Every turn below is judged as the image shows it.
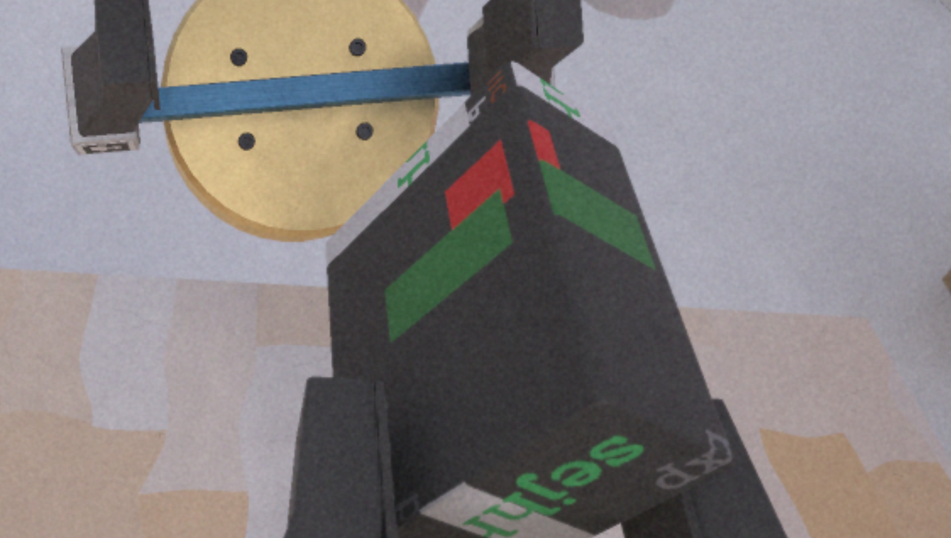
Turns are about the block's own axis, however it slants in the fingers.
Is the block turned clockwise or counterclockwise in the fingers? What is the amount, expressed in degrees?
30 deg clockwise
